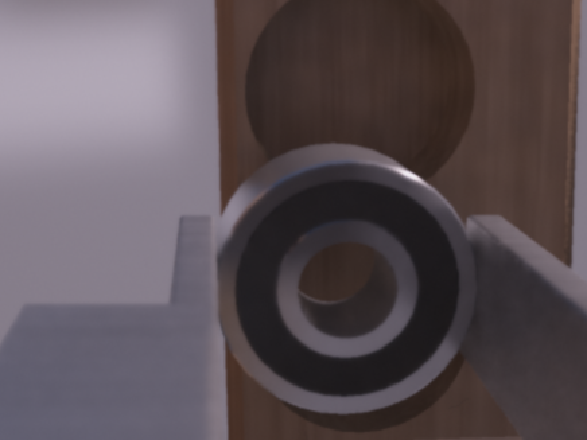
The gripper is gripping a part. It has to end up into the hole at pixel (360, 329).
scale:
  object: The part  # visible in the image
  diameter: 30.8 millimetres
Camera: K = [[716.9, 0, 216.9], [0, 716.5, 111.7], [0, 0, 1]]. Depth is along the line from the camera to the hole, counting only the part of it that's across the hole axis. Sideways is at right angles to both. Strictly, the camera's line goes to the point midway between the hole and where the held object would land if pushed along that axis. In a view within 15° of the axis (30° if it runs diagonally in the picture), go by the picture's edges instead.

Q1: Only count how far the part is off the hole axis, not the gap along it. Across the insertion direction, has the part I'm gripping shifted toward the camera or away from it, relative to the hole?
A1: It has shifted toward the camera.
